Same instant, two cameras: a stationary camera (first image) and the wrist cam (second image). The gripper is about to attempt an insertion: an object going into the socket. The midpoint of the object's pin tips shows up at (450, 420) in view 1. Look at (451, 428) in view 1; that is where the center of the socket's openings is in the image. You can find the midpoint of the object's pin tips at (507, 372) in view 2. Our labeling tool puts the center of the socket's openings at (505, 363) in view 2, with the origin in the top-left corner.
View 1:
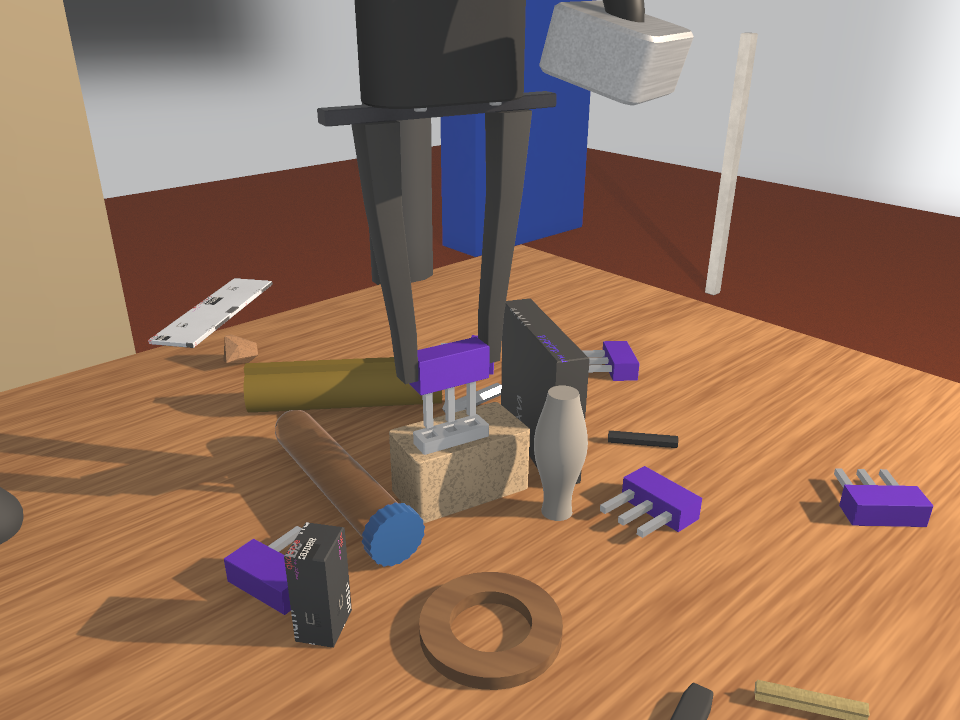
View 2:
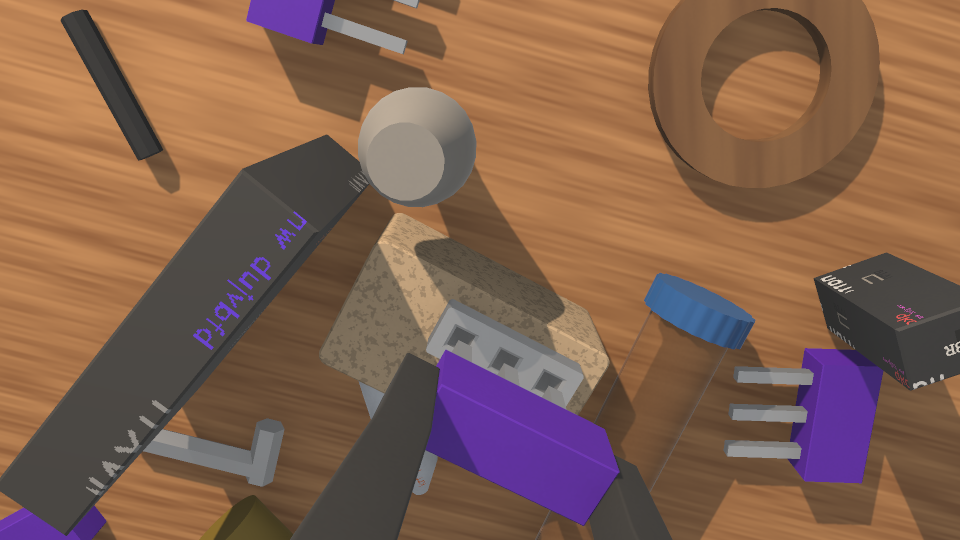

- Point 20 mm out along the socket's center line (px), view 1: (450, 393)
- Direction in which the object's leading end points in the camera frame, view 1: [0.00, 0.90, 0.44]
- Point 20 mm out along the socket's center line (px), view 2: (507, 399)
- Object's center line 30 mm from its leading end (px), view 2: (512, 433)
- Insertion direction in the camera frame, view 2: [0.01, -0.26, 0.97]
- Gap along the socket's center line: 4.7 mm
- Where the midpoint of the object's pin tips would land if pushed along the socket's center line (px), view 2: (506, 365)
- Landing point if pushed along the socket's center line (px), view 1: (450, 428)

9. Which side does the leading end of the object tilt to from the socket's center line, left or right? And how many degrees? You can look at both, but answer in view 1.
0 degrees
